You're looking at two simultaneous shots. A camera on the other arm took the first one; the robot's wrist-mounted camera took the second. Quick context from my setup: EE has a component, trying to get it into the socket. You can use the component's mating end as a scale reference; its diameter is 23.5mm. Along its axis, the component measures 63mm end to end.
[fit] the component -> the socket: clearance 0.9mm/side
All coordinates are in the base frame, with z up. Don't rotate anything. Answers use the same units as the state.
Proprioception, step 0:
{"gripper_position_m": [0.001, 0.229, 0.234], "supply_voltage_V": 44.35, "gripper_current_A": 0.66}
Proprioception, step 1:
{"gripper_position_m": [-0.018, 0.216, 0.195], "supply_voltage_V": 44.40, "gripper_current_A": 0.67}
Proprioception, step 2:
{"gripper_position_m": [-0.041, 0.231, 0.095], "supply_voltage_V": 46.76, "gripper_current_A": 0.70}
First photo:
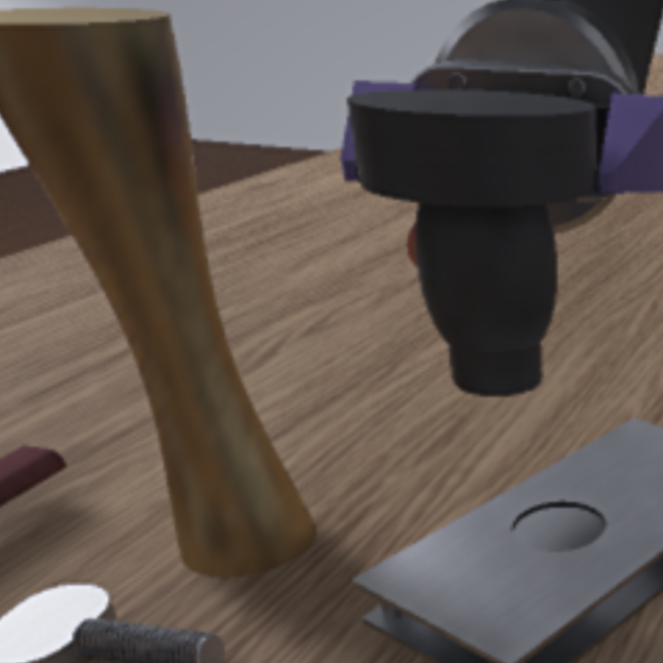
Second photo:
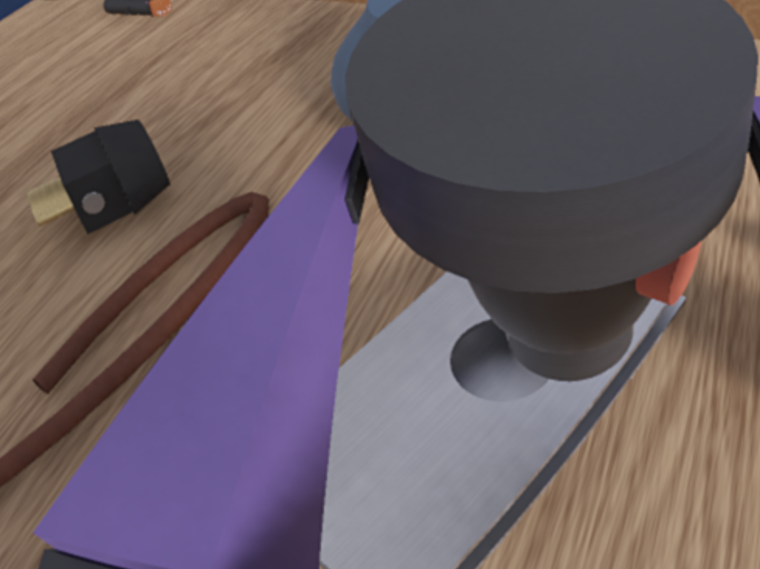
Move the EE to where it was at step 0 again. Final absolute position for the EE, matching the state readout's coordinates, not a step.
[0.001, 0.229, 0.234]

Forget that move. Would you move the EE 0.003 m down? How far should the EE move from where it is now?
[0.000, 0.000, -0.003]

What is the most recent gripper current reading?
0.70 A
